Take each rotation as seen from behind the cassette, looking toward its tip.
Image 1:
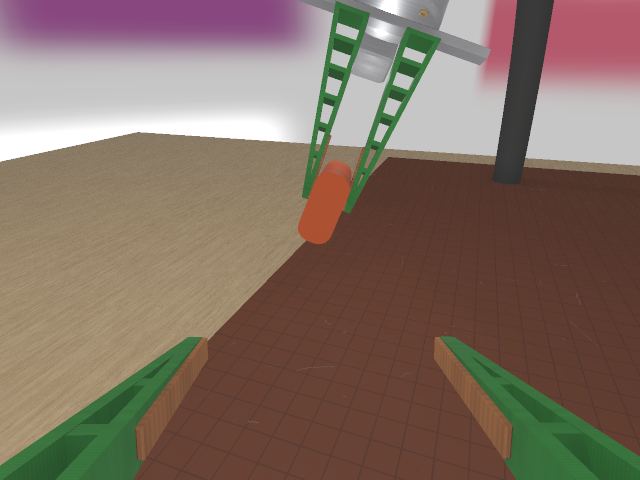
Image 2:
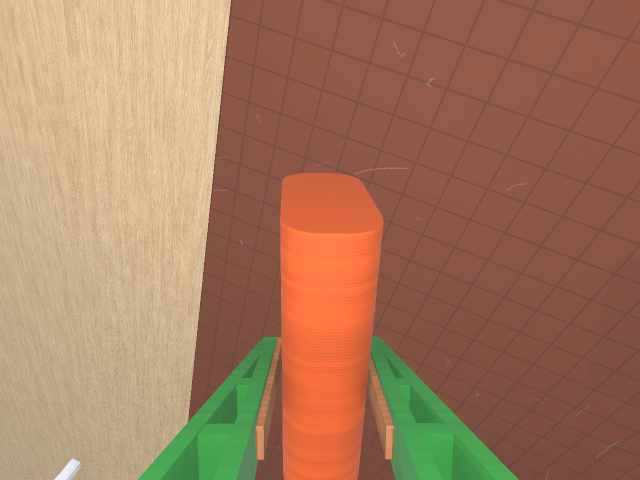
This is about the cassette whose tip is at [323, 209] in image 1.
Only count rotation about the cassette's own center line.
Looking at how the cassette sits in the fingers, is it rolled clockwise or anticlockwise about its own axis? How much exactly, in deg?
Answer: anticlockwise, 3.4 degrees
